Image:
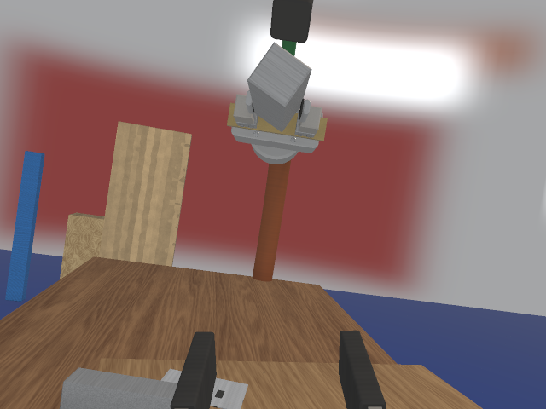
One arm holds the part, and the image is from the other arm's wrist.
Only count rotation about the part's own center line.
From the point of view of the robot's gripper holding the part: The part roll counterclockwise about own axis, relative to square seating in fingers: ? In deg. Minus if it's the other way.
26
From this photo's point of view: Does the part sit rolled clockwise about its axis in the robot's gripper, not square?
Yes
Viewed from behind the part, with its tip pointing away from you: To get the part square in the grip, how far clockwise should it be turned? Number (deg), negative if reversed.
26
